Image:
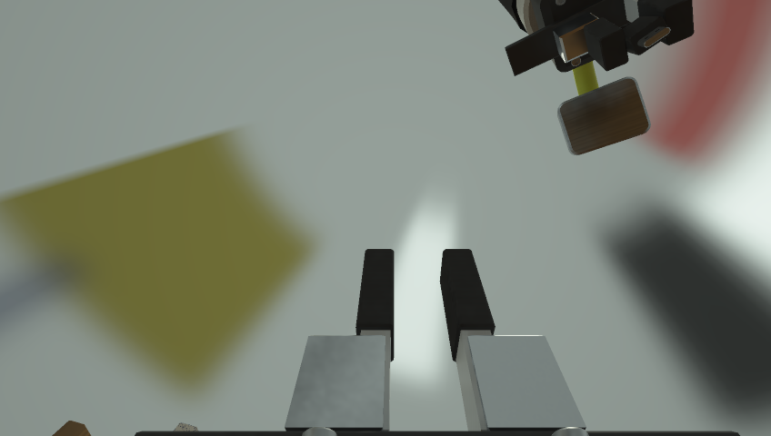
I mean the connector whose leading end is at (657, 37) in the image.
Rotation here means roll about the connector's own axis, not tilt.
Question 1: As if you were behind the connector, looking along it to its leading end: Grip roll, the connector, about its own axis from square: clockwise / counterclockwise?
clockwise

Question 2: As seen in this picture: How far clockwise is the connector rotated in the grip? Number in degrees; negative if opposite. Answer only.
-15

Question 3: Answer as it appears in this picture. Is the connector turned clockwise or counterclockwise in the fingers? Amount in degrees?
15° counterclockwise
